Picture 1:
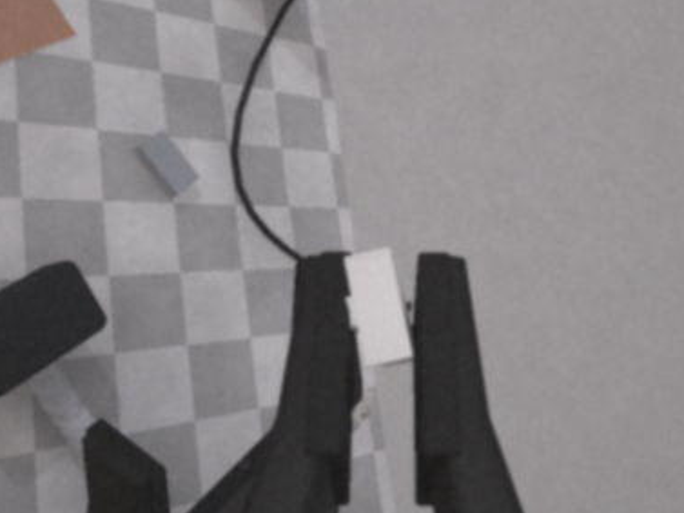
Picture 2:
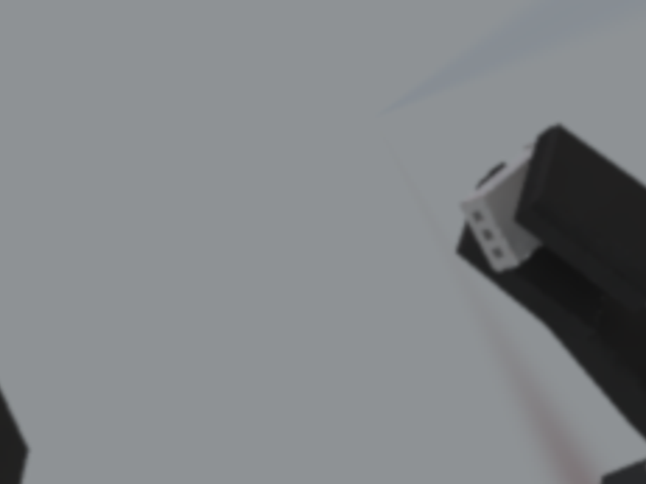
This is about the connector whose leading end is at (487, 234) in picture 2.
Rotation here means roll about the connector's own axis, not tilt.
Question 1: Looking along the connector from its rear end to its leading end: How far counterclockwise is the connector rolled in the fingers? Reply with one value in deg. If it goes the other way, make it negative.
12
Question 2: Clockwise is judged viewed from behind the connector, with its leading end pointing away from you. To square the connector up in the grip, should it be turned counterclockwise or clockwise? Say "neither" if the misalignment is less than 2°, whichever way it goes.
clockwise
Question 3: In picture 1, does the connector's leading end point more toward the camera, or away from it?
away
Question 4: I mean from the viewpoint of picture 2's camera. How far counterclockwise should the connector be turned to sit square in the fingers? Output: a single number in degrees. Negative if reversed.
12
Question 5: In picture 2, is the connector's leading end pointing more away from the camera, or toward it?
toward
